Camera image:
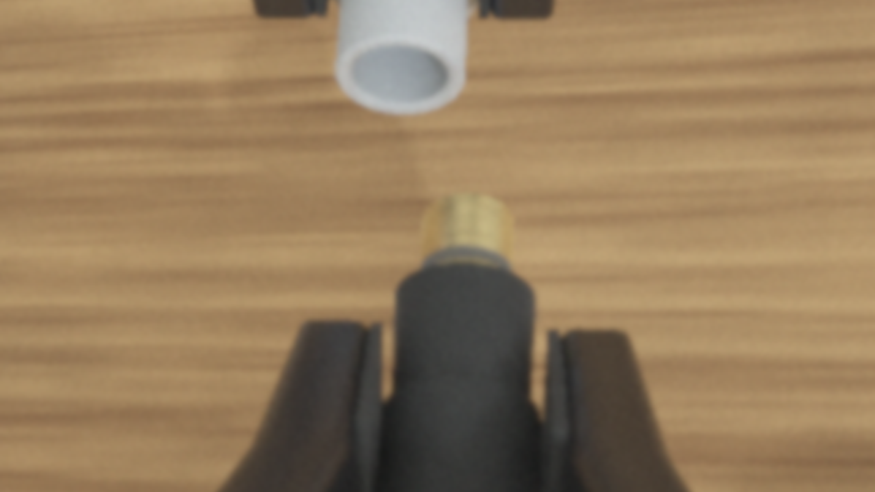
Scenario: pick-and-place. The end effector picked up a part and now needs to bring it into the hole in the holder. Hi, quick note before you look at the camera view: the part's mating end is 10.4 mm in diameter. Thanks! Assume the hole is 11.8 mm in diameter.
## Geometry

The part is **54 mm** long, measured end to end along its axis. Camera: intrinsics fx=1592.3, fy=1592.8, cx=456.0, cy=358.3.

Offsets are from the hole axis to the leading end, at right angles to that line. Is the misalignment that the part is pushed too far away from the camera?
No
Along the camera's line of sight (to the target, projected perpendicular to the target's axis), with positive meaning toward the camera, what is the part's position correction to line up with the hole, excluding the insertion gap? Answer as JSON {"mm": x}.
{"mm": -1.5}
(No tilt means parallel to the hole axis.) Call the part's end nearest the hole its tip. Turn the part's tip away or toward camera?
toward
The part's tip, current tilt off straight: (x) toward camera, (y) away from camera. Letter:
y
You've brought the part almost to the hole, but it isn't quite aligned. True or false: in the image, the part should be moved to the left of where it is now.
True
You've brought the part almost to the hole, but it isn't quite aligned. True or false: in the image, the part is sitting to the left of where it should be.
False
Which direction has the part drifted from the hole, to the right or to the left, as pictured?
It has drifted to the right.
